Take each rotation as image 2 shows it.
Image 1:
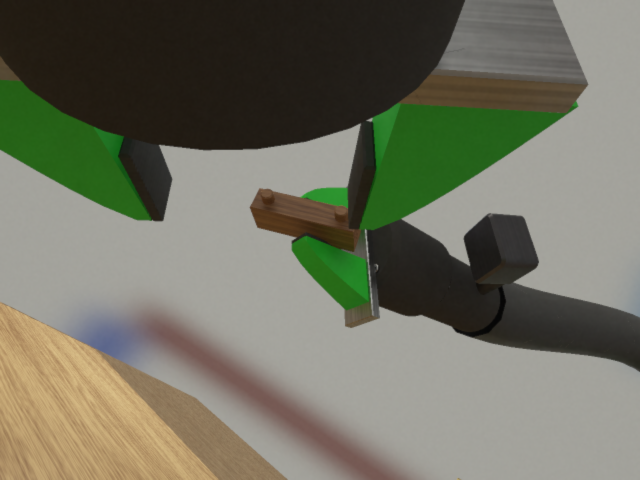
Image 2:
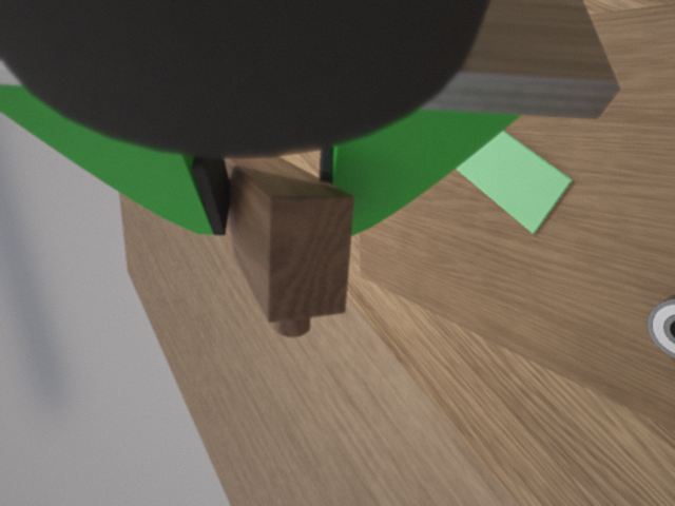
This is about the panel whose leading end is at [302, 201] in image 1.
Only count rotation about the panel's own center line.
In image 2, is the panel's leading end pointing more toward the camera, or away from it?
away
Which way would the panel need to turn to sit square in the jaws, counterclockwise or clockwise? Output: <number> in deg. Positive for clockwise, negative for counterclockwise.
20
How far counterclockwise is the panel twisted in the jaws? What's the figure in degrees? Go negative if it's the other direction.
20
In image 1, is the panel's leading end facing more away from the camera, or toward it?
toward
